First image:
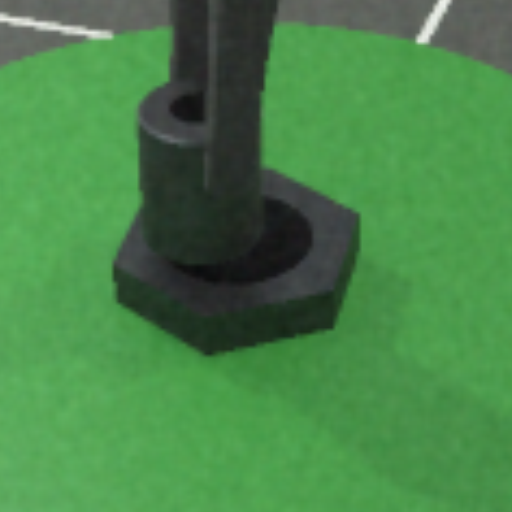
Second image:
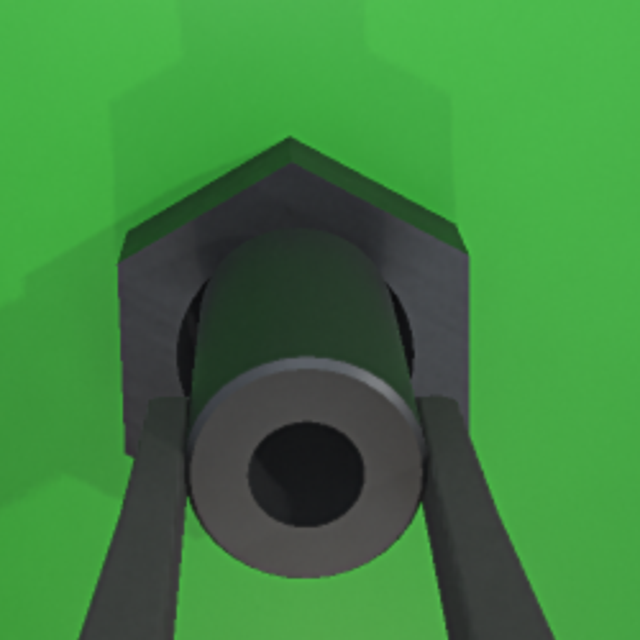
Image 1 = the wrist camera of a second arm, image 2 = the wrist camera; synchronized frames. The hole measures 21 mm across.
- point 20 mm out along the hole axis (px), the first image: (231, 116)
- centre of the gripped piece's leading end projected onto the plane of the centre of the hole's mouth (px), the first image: (202, 244)
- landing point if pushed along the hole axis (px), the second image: (295, 303)
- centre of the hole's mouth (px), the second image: (295, 356)

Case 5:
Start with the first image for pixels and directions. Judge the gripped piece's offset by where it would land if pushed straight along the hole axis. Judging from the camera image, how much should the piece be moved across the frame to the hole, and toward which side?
4.8 mm toward the right

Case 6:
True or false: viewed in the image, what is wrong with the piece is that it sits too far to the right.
False
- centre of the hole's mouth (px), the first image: (237, 237)
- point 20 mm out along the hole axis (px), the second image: (304, 511)
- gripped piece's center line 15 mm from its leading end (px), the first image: (200, 136)

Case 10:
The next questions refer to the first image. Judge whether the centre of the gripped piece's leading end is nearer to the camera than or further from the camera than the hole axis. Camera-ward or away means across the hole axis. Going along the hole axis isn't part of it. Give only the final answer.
nearer
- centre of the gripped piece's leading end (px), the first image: (201, 228)
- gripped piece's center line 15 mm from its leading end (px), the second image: (303, 432)
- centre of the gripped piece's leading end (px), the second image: (296, 318)
